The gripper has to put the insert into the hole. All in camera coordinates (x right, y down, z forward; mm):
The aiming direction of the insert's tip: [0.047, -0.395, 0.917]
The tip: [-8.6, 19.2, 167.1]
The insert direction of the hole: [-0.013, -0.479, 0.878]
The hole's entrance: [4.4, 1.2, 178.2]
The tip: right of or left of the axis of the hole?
Left
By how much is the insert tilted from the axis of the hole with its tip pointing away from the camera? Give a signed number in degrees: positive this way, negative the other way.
5
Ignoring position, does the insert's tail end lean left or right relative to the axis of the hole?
Left
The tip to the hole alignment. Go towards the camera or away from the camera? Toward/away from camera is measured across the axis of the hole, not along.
Towards
